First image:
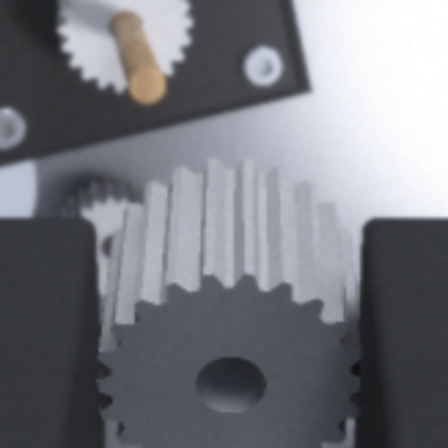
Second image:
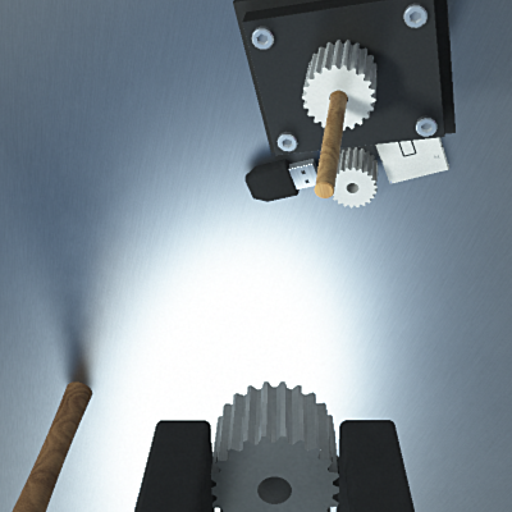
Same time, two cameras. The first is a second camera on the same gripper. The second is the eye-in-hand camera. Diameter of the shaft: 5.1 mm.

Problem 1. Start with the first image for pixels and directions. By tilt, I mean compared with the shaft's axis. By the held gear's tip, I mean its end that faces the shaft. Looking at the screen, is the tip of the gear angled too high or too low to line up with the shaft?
Too high
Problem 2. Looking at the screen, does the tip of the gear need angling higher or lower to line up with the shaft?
Lower
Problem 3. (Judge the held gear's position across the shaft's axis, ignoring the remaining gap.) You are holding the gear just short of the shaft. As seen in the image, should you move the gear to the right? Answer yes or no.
No
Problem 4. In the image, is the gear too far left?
No
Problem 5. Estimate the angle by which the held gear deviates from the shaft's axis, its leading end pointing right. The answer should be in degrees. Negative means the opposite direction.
7.2
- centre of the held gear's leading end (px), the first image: [231, 260]
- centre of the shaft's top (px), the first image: [146, 85]
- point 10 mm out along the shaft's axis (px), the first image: [152, 102]
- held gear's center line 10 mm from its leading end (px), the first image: [231, 333]
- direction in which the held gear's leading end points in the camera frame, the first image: [0.00, -0.42, 0.91]
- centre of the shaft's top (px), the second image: [324, 191]
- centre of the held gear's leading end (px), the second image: [275, 431]
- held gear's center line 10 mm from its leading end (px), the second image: [274, 465]
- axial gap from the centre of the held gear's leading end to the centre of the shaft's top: 75.0 mm
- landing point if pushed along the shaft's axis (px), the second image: [316, 190]
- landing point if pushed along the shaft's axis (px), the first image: [162, 85]
